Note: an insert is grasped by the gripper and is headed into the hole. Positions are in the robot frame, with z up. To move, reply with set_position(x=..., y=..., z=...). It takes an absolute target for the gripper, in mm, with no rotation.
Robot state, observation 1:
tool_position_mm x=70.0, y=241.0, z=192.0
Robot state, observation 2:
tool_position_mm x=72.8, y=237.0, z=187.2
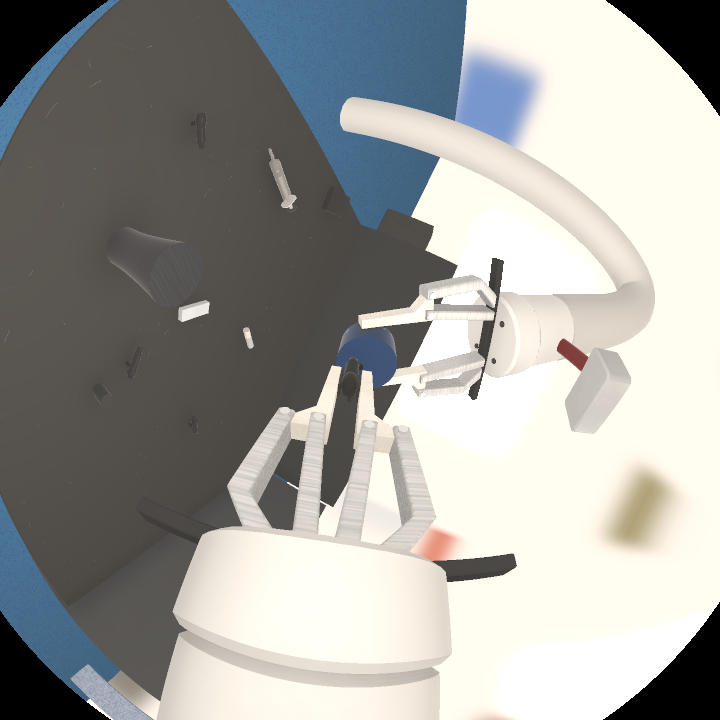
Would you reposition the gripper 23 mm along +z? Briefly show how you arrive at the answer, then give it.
Now at x=72.8, y=237.0, z=187.2
Move by x=0.0, y=0.0, z=23.0
x: 72.8 + 0.0 = 72.8
y: 237.0 + 0.0 = 237.0
z: 187.2 + 23.0 = 210.2
Final answer: set_position(x=72.8, y=237.0, z=210.2)
